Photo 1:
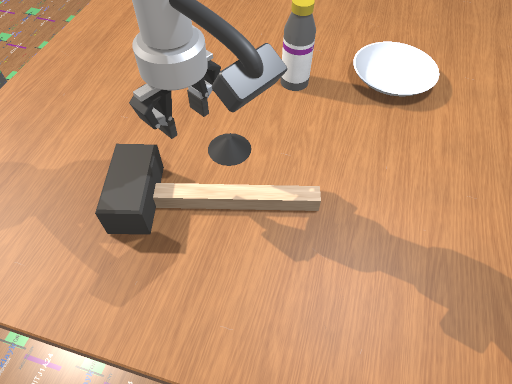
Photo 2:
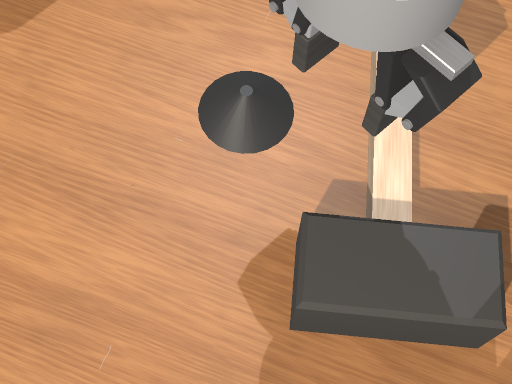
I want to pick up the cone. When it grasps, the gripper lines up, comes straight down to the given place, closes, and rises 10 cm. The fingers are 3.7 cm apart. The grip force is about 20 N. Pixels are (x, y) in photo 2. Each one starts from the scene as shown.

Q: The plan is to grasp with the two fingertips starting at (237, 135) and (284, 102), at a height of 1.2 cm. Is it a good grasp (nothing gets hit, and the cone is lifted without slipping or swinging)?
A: No.

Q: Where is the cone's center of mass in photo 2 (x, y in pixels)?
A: (246, 105)

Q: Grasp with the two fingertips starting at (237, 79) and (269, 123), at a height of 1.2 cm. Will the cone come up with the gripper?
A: No.
